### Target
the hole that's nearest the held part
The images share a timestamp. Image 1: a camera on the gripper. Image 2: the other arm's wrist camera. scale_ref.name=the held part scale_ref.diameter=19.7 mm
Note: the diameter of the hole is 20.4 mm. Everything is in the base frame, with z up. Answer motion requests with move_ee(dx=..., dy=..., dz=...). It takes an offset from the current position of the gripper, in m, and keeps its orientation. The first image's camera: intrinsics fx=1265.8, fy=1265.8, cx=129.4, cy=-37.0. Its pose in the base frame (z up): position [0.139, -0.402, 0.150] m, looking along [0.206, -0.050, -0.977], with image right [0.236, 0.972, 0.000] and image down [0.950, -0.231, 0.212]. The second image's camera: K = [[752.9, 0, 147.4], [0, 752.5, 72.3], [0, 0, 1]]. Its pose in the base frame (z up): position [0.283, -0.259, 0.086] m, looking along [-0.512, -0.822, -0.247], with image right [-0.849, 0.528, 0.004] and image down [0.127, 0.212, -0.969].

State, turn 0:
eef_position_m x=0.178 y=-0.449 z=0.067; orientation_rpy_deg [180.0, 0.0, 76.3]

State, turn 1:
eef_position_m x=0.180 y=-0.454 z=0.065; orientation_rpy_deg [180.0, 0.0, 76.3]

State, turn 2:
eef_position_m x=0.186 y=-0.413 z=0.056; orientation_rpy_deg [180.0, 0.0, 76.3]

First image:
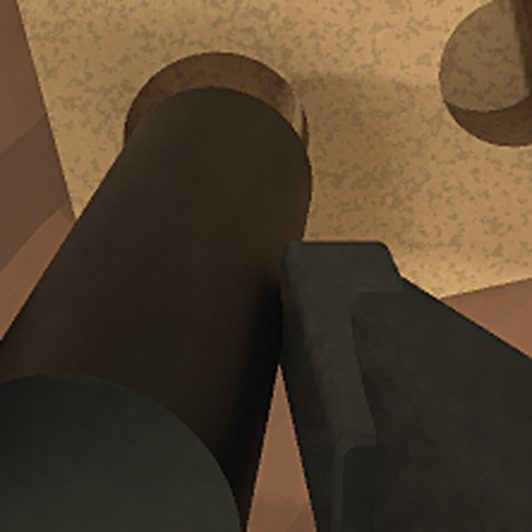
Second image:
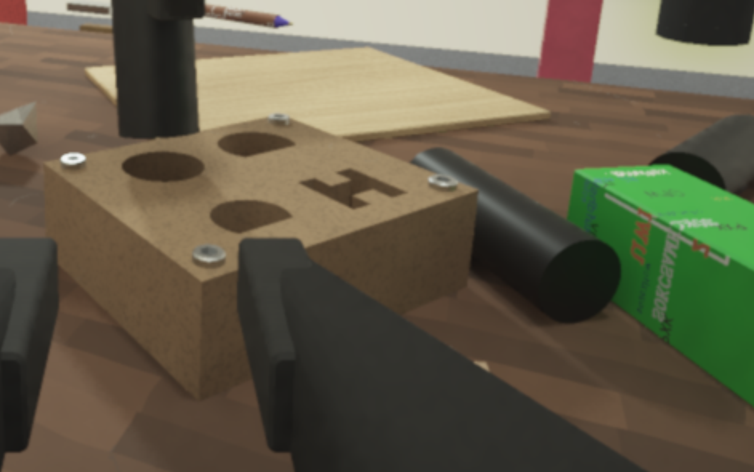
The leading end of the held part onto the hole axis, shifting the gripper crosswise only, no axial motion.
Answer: move_ee(dx=-0.001, dy=0.001, dz=0.000)
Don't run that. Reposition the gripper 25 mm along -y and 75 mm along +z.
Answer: move_ee(dx=0.000, dy=-0.025, dz=0.075)
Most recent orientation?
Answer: [180.0, 0.0, 76.3]
